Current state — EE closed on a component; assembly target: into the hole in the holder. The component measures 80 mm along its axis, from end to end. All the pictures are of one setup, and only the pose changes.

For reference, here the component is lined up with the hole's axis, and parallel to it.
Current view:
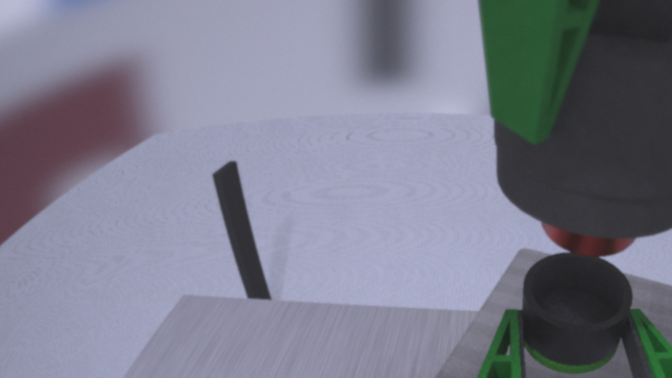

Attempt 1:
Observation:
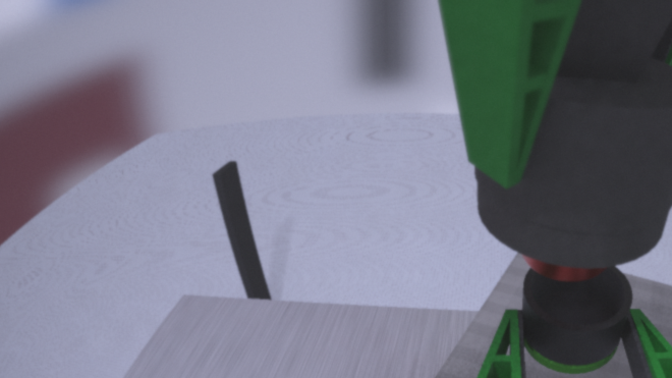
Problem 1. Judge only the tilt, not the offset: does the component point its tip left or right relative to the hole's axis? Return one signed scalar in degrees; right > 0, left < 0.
-1
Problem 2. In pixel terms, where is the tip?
(565, 251)
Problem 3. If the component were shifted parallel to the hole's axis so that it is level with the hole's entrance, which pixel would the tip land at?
(561, 285)
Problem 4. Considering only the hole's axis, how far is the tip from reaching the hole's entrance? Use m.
0.0144 m

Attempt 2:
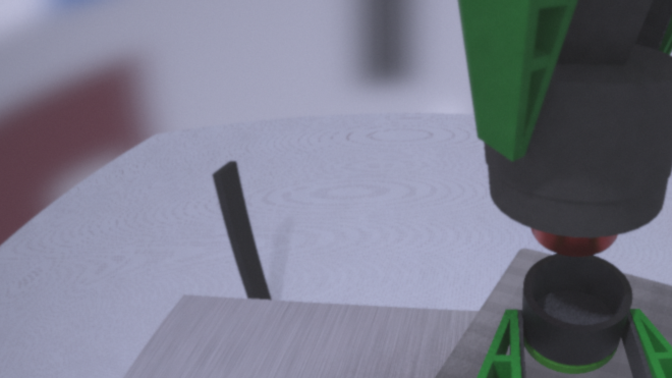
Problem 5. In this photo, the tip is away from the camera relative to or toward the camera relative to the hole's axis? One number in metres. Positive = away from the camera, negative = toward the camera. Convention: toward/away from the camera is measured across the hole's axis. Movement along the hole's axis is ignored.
0.0107
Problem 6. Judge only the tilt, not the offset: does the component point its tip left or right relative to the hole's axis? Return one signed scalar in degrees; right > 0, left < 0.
3
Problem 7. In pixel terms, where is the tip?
(574, 230)
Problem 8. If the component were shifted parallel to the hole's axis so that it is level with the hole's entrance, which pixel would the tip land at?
(569, 264)
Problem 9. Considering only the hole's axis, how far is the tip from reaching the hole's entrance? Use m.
0.0142 m

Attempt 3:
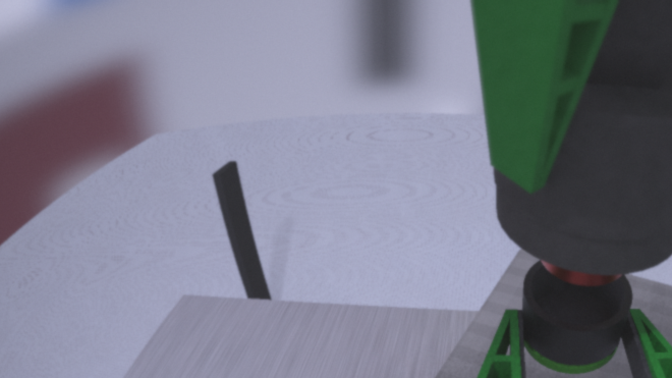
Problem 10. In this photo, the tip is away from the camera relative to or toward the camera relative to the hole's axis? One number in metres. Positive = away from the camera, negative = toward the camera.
-0.0003
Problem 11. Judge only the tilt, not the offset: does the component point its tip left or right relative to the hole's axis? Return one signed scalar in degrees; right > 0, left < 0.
0
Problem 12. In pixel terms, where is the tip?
(583, 254)
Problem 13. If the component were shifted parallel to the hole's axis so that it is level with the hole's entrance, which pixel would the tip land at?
(577, 288)
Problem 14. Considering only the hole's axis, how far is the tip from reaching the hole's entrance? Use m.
0.0143 m

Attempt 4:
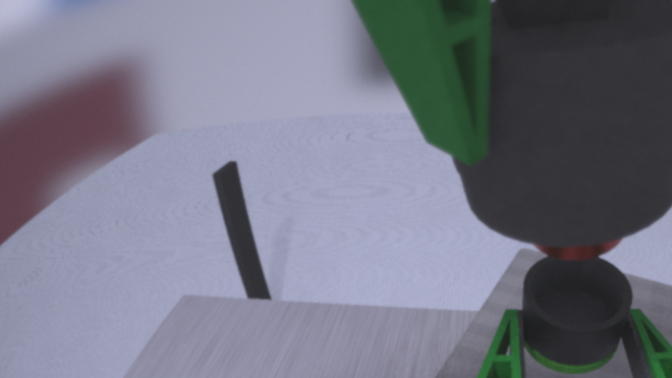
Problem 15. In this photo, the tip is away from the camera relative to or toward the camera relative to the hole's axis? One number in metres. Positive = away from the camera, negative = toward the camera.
-0.0067
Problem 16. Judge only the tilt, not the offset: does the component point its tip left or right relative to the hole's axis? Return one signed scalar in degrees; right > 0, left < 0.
9
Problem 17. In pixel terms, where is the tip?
(576, 225)
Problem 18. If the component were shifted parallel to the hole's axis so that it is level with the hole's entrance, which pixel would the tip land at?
(565, 301)
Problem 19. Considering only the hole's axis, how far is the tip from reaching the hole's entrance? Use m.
0.0294 m

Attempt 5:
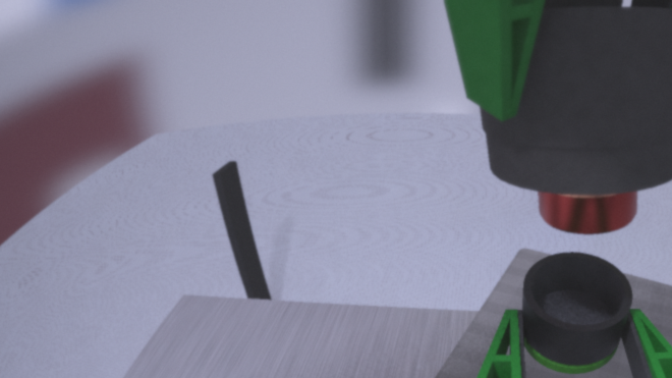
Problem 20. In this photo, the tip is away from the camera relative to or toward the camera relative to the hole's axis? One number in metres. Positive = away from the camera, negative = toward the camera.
0.0024
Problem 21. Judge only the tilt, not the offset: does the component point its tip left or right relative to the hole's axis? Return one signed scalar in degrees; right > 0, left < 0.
9
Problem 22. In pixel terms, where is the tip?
(588, 212)
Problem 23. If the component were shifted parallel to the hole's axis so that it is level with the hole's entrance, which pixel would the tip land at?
(576, 282)
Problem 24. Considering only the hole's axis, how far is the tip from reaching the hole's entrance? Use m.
0.0276 m

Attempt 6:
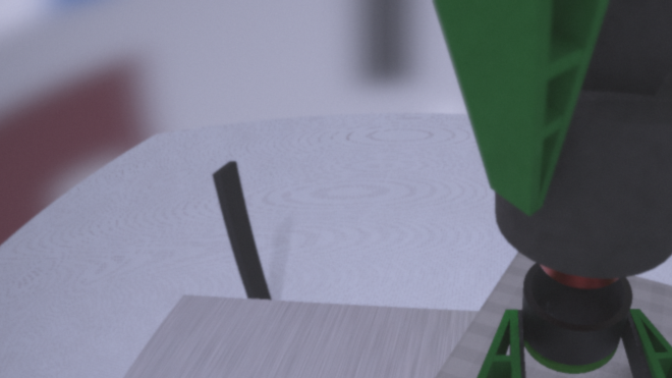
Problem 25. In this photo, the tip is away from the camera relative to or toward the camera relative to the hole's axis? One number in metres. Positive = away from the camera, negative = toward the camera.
0.0003
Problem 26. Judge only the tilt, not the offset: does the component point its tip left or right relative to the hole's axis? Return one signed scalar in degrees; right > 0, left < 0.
0
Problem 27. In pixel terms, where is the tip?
(581, 257)
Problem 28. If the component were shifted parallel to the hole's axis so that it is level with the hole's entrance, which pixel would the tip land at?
(577, 287)
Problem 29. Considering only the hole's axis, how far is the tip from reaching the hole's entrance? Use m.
0.0125 m

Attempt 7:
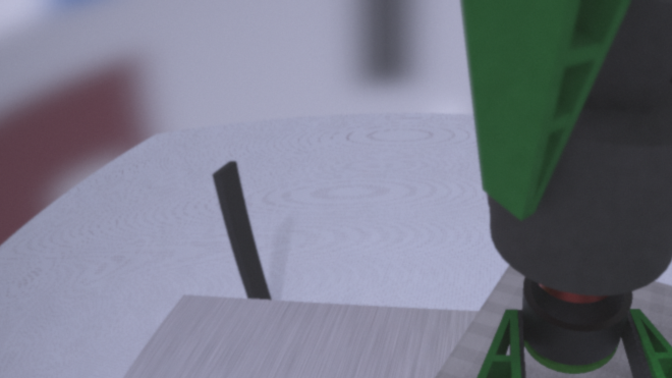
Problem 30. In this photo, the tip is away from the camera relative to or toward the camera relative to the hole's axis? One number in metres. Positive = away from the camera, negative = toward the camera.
-0.0023
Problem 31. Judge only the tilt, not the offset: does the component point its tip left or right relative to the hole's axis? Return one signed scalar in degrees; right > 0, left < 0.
0
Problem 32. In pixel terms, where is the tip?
(576, 271)
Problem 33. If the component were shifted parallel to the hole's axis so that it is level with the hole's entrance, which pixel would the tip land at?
(573, 292)
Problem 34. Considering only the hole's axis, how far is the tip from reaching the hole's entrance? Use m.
0.0092 m
